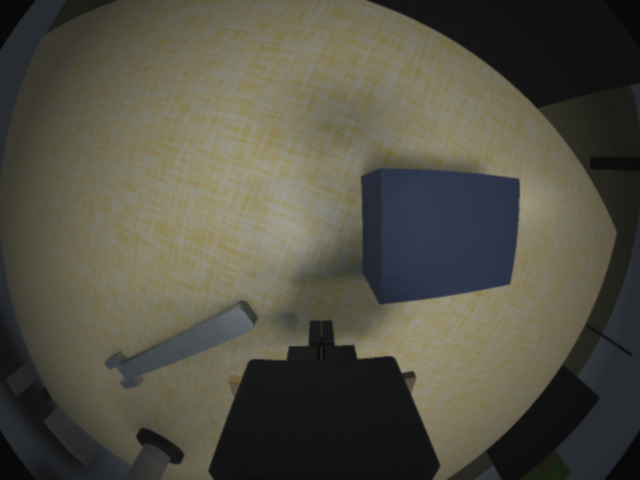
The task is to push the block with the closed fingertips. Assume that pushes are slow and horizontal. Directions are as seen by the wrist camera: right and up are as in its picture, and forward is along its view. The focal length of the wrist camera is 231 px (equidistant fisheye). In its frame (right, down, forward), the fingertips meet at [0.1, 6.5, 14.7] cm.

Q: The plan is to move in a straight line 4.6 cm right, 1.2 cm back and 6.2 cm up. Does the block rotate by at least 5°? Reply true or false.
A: true

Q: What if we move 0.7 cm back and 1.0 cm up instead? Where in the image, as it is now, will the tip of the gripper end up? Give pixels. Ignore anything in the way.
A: [321, 327]

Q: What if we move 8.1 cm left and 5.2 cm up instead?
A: [205, 259]
